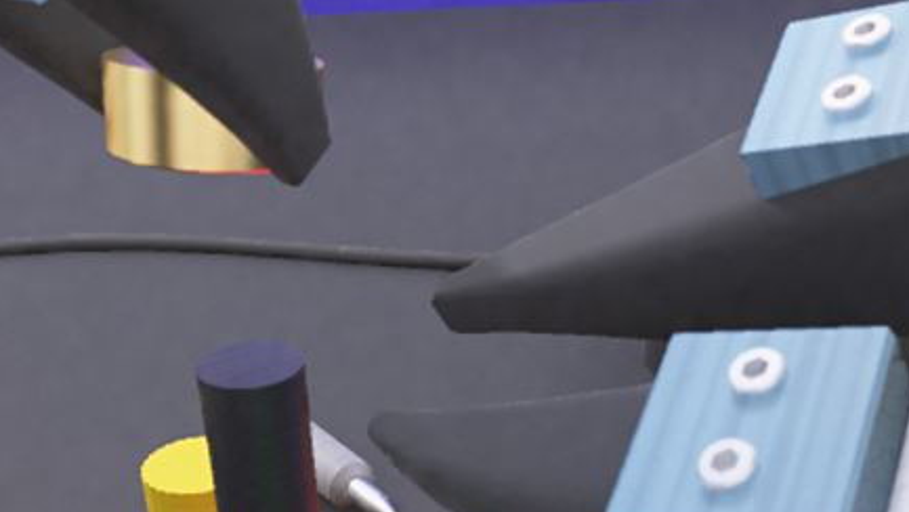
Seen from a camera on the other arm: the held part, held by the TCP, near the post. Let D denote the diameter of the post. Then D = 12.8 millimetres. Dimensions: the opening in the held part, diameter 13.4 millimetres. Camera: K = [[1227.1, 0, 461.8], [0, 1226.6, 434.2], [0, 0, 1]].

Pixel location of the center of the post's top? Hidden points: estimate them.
(250, 363)

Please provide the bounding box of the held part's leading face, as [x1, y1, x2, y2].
[107, 130, 321, 174]

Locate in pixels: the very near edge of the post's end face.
(253, 387)

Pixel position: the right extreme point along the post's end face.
(304, 357)

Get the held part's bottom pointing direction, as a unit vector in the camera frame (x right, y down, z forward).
[-0.06, 0.91, 0.41]

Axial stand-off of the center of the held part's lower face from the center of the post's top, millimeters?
26 mm

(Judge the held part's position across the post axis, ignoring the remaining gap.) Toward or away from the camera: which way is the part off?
Toward the camera

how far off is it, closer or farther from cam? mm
closer, 2 mm

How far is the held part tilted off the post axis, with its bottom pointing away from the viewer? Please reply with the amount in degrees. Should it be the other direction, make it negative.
-4

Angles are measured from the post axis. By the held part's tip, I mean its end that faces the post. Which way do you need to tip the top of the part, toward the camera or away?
toward

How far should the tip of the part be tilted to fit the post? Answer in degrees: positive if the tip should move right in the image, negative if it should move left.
+6°

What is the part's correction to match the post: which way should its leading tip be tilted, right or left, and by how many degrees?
Right, 6 degrees

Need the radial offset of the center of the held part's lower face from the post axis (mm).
2
